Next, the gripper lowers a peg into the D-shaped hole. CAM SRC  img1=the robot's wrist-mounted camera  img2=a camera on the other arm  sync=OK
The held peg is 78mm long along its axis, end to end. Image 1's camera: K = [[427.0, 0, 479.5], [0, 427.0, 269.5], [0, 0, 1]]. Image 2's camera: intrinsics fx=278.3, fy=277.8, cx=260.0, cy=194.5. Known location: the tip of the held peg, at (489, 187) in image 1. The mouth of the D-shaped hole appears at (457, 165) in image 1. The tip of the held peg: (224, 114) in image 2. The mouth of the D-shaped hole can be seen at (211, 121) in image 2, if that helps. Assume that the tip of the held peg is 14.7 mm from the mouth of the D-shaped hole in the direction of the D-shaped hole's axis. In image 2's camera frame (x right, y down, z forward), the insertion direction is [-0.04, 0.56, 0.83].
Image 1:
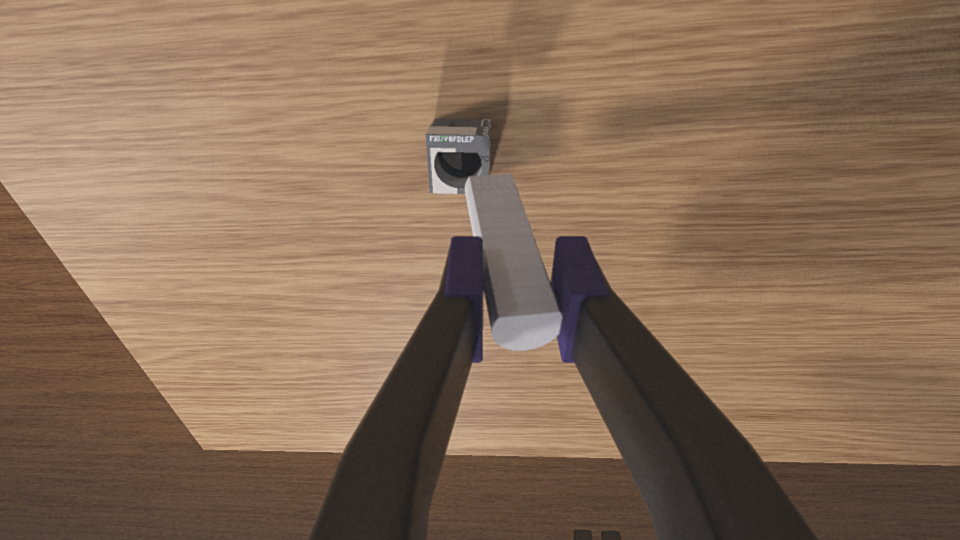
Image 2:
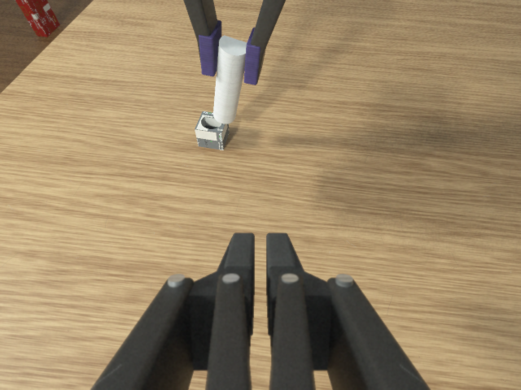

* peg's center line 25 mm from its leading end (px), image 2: (227, 96)
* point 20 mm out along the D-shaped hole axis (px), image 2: (209, 105)
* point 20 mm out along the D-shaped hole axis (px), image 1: (452, 183)

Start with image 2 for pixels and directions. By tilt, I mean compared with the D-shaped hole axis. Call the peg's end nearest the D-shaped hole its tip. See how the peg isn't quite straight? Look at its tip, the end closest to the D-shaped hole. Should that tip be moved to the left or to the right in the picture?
Right

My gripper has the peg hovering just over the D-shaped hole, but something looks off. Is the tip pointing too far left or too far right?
Too far left.

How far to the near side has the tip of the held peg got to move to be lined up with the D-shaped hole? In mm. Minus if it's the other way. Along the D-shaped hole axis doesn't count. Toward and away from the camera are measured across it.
-8.6
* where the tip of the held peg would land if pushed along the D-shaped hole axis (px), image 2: (225, 126)
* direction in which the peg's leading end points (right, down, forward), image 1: [-0.13, -0.68, 0.72]
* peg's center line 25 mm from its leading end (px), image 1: (499, 222)

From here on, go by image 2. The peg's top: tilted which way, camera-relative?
Toward the camera.

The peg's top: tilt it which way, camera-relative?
Away from the camera.
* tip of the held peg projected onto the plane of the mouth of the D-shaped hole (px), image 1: (491, 174)

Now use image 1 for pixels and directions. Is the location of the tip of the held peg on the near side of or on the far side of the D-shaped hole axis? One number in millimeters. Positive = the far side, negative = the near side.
+0.7

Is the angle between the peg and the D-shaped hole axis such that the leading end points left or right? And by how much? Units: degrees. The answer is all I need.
left, 13°

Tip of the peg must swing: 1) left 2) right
2
